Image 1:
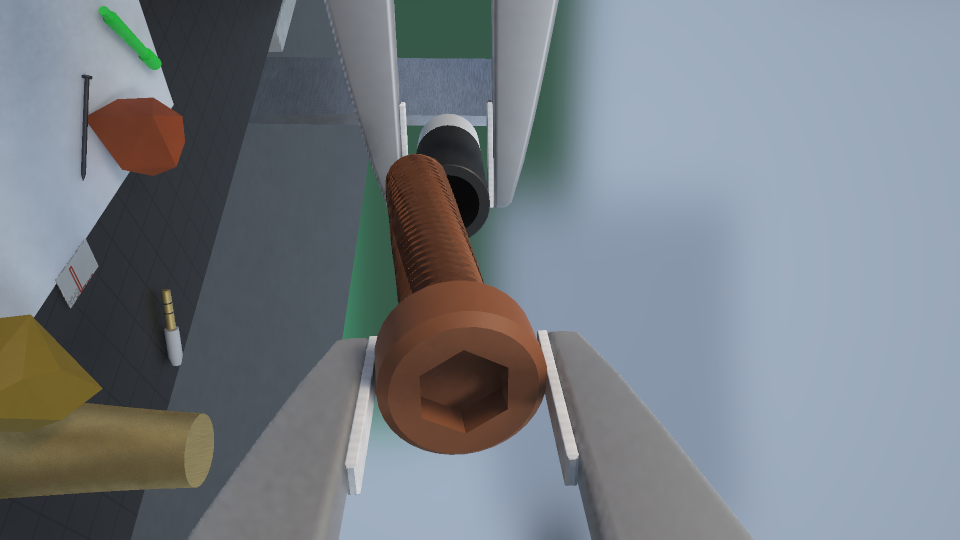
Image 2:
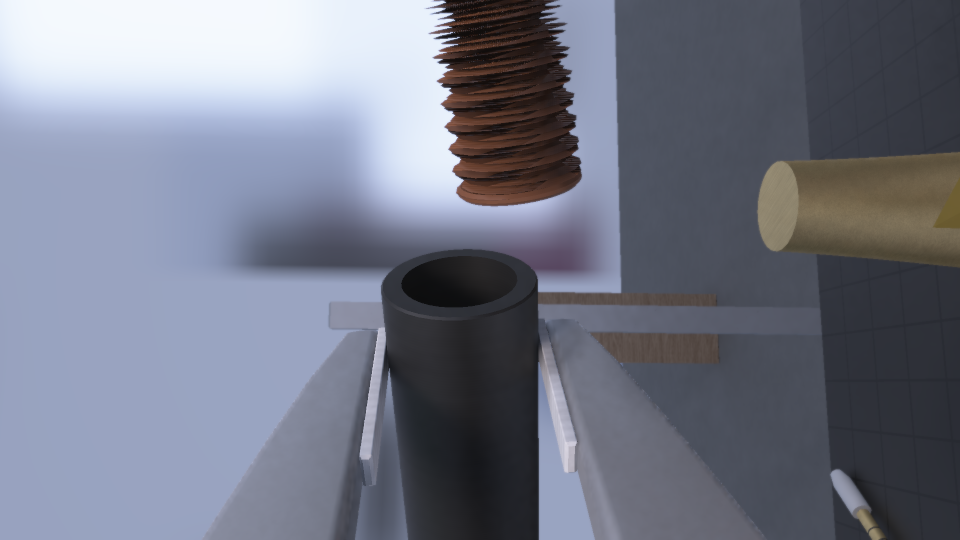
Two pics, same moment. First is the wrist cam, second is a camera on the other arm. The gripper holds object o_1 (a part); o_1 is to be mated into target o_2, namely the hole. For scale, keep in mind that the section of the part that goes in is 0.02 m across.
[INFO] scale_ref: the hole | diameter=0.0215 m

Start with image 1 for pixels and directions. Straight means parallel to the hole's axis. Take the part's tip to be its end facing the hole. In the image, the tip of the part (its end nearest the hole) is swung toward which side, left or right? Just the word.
left
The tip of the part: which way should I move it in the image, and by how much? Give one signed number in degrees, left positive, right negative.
-7°
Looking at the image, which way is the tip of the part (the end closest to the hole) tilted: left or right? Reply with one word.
left
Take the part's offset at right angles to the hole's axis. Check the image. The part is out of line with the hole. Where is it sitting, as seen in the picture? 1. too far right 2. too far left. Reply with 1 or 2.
2
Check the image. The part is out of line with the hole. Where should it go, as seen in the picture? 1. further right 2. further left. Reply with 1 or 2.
1
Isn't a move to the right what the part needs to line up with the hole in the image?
Yes
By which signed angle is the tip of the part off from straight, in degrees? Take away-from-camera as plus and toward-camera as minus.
-3°
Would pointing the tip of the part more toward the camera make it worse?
Yes
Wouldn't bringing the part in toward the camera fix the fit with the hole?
No
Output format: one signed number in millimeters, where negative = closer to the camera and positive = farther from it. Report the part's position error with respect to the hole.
-13
